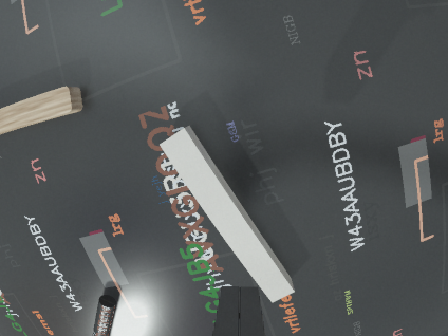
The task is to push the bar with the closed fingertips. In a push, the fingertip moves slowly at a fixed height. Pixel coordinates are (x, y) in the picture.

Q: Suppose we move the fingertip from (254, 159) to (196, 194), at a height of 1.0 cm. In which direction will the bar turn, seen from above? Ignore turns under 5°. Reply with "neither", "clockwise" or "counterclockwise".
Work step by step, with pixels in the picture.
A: In the picture, it goes mostly left.
The center of mass is at (232, 221).
The push's line passes above the center of mass.
Pushing left, above the center of mass, turns it counterclockwise.
Answer: counterclockwise
